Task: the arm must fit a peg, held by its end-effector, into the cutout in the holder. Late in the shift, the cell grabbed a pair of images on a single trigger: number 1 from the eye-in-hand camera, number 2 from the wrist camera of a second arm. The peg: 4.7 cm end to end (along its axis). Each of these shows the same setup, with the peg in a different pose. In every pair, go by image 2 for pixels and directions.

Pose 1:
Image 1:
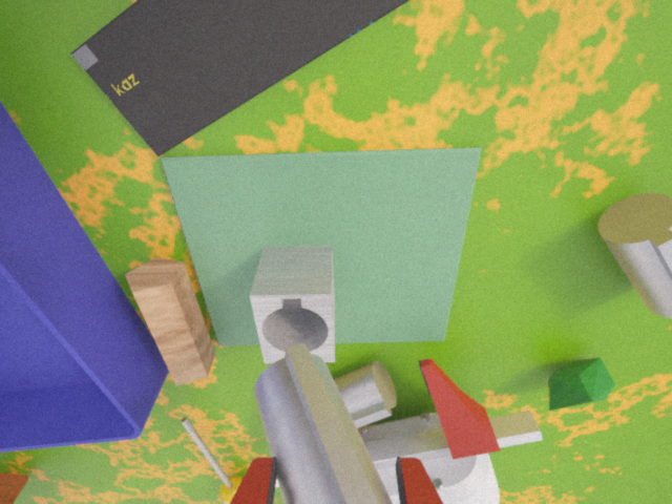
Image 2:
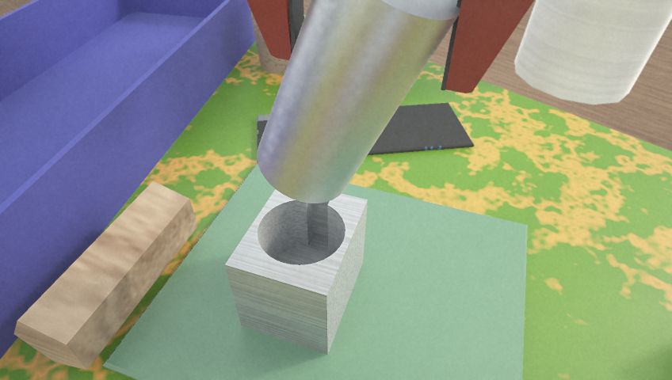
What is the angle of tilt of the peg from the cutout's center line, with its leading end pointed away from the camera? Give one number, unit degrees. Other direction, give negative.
11
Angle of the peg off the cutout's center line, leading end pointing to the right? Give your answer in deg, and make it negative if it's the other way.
-20
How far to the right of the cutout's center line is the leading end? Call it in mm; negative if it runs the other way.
1.7
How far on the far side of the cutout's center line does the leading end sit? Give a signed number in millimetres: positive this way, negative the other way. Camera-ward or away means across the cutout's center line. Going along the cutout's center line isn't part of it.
1.2
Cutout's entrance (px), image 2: (301, 229)
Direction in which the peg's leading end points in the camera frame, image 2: [-0.36, 0.58, 0.73]

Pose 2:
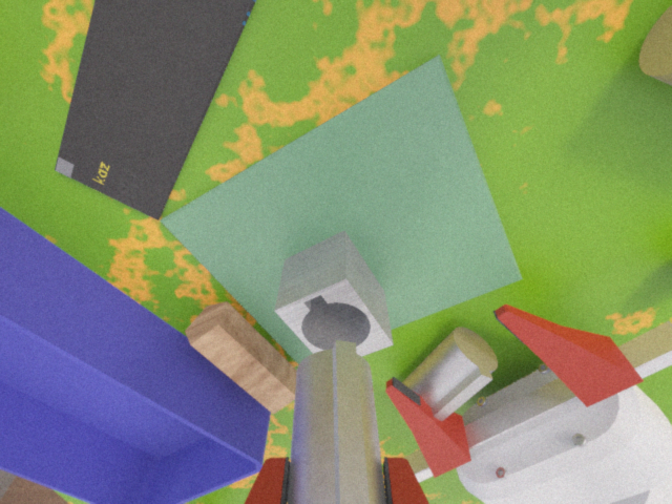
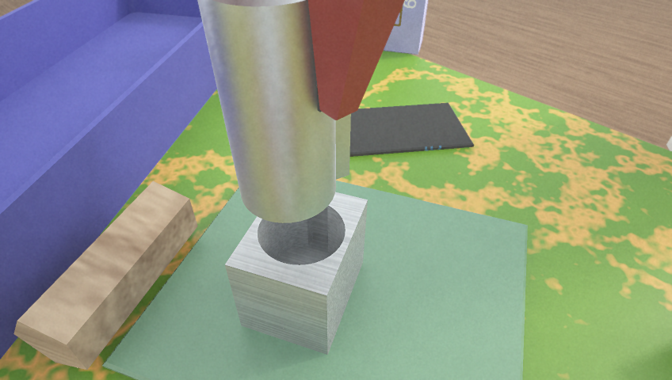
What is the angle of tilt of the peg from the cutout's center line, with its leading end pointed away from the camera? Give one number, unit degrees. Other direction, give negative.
2
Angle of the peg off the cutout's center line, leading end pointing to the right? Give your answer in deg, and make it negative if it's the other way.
1
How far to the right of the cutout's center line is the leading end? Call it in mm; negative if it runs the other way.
-2.4
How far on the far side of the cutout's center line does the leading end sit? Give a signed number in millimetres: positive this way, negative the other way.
-0.8
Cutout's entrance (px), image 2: (301, 229)
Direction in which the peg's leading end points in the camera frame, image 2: [0.00, 0.71, 0.70]

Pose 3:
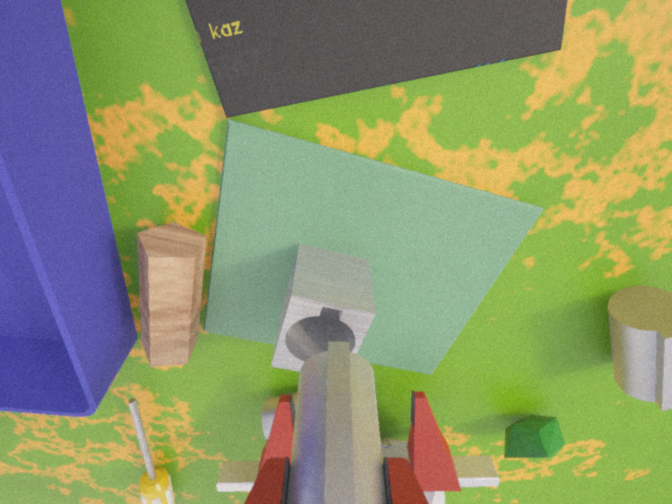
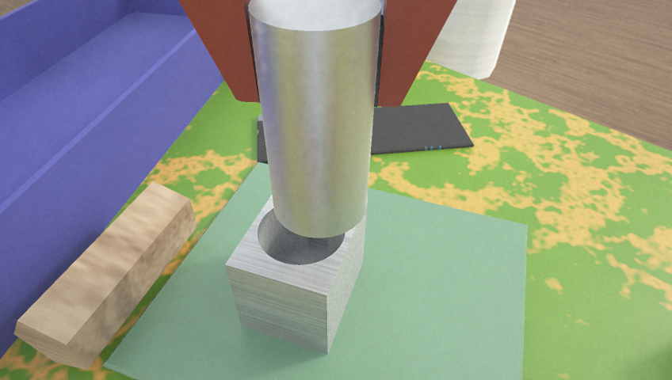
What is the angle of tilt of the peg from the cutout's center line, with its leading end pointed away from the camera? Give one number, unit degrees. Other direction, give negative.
0
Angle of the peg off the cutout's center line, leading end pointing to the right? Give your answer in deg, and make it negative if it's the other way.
0
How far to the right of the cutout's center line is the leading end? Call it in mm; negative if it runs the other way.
5.0
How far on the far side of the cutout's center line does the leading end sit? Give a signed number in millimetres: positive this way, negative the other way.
-2.4
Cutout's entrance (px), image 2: (301, 229)
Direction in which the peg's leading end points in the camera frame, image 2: [-0.01, 0.74, 0.68]

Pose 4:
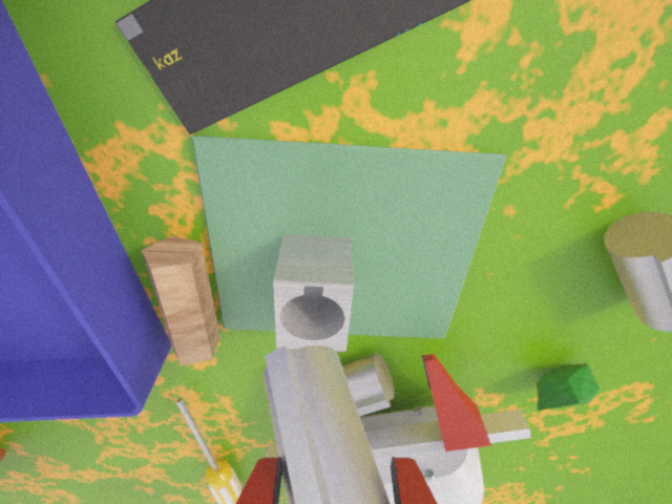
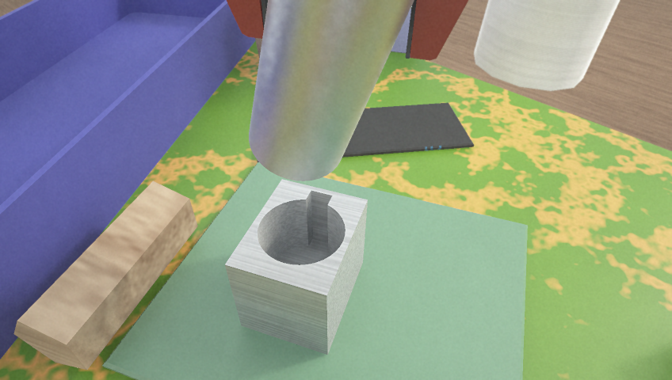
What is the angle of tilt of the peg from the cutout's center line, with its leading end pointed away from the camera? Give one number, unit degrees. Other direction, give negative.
17
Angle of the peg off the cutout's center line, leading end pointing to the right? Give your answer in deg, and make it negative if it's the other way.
-13
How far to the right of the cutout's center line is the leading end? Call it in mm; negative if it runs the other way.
0.4
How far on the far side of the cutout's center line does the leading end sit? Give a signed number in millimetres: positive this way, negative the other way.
5.5
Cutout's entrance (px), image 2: (301, 229)
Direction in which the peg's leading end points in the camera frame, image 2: [-0.25, 0.52, 0.82]

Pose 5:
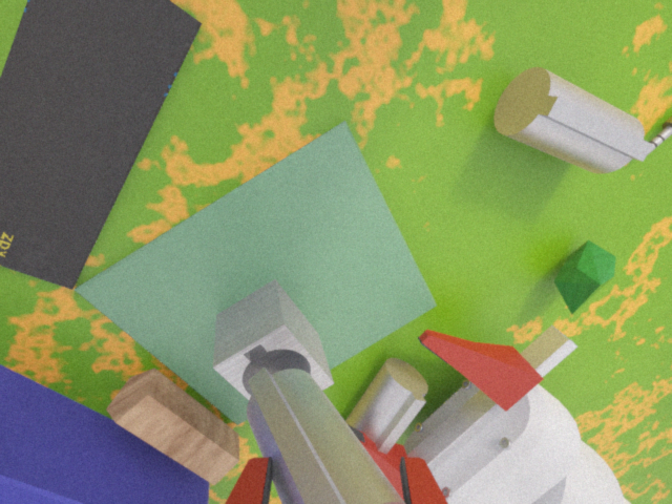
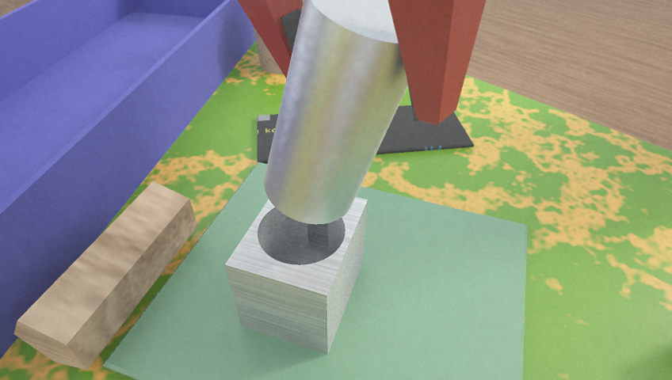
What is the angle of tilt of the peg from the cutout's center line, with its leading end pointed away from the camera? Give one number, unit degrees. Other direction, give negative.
7
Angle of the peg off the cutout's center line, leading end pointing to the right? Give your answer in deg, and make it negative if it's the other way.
-14
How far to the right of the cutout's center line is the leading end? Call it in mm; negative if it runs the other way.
2.7
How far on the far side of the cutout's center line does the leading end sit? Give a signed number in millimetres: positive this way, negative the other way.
1.3
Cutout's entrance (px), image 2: (301, 229)
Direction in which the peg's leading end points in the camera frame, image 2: [-0.27, 0.64, 0.72]

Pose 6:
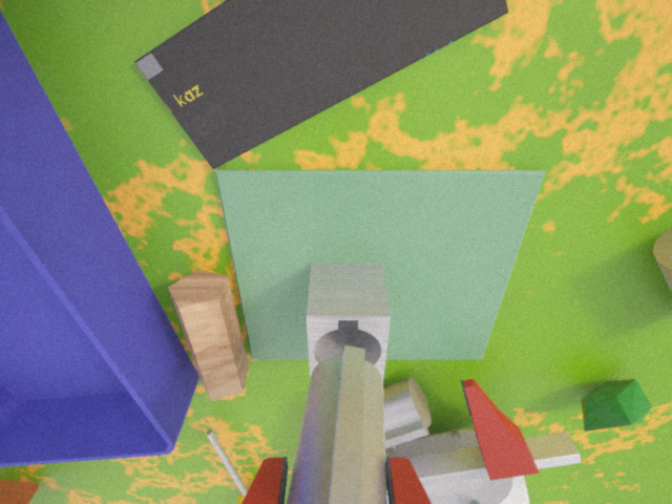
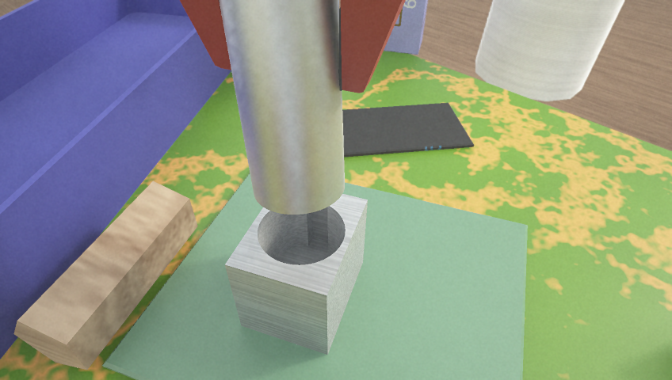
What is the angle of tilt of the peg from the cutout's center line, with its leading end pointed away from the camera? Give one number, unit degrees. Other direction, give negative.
-8
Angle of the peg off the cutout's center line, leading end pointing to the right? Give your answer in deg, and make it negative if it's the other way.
2
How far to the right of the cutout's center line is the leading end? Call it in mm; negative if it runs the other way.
0.2
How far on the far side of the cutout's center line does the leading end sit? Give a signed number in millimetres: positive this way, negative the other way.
2.0
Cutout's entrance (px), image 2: (301, 229)
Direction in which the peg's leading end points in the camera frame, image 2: [0.04, 0.82, 0.57]
